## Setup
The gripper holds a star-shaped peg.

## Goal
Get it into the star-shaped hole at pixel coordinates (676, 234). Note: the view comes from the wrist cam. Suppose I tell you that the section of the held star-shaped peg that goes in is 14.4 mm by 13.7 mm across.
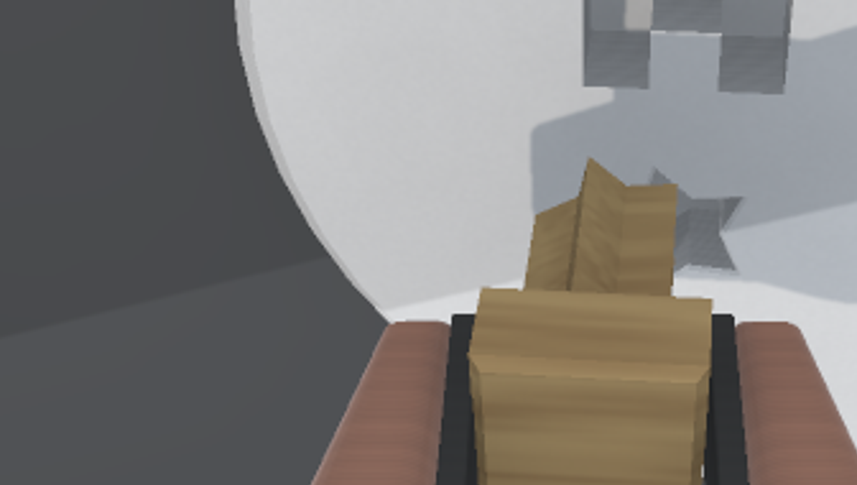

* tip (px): (612, 218)
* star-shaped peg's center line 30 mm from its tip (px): (589, 437)
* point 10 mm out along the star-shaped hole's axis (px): (672, 296)
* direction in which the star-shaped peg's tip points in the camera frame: [0.07, -0.71, 0.70]
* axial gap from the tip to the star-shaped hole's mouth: 7 mm
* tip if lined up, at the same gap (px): (673, 280)
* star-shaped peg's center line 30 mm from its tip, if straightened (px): (589, 437)
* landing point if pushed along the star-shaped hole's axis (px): (617, 172)
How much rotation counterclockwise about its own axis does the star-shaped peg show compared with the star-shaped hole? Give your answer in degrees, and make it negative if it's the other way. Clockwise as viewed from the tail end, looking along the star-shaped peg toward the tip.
0
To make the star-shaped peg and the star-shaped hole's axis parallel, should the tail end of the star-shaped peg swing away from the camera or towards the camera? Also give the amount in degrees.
0 degrees
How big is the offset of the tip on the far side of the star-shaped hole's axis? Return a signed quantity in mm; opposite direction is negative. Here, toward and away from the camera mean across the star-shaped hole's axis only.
-7
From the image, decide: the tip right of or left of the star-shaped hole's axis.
left
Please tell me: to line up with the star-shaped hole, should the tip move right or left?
right
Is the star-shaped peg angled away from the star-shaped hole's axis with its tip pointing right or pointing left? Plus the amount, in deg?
0 degrees
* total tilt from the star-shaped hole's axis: 0 degrees
